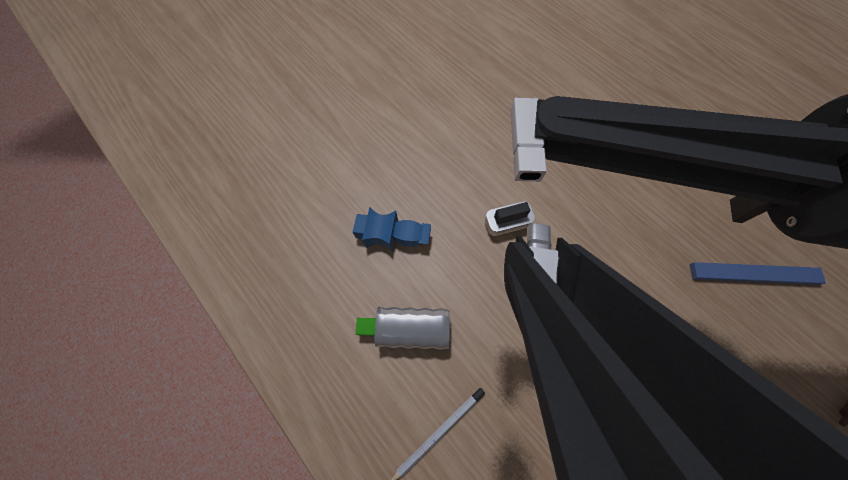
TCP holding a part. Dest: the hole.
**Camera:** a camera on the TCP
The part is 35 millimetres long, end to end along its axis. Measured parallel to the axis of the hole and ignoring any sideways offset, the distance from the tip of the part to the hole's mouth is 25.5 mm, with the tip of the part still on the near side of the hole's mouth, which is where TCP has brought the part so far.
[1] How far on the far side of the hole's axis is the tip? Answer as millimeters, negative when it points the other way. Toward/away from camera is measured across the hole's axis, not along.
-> -4.1
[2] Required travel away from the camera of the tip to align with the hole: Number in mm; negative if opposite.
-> 4.1
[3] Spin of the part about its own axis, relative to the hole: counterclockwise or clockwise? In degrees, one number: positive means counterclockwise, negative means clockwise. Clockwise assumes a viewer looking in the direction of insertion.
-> -6
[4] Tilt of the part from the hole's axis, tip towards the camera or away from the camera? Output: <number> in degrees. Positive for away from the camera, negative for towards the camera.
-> 4
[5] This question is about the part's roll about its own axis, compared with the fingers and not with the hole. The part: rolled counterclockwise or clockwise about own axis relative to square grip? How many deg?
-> 6° clockwise
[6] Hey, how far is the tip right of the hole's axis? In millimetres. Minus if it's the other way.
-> 1.7
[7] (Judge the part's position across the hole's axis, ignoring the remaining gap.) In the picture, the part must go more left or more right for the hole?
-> More left
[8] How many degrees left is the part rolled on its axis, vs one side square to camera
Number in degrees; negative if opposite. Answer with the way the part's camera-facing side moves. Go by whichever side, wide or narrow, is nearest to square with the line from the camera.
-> -22
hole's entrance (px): [530, 176]
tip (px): [538, 227]
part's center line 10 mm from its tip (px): [538, 250]
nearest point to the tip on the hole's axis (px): [534, 231]
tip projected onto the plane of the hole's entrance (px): [534, 170]
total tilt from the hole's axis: 6°
